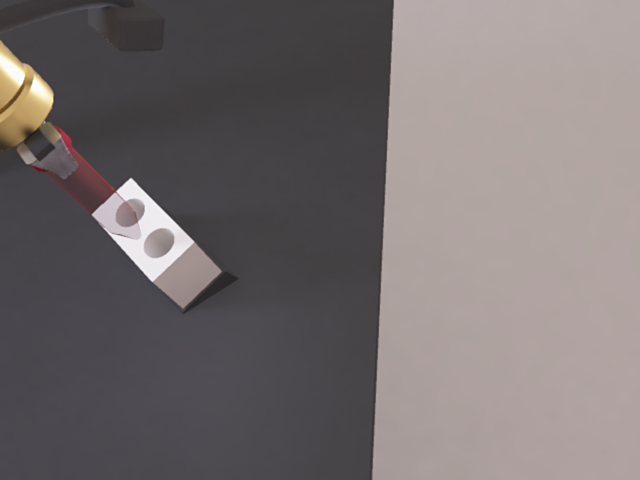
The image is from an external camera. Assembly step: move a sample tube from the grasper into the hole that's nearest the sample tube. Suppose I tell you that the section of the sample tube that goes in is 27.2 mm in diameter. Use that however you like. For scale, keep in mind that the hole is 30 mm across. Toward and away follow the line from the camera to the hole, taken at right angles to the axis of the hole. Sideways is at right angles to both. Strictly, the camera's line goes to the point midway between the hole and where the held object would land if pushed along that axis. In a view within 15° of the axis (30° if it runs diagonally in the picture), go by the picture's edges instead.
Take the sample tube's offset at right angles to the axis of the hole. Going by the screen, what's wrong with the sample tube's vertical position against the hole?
It's low
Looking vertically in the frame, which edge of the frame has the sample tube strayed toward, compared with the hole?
The bottom edge
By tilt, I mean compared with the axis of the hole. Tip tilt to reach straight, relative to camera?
9° away from the camera.
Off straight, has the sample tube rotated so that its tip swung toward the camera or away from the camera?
Toward the camera
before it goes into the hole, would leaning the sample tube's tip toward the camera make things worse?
yes
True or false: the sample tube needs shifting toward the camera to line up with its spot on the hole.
True
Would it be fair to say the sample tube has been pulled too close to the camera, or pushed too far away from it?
pushed
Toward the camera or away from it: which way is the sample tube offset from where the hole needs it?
Away
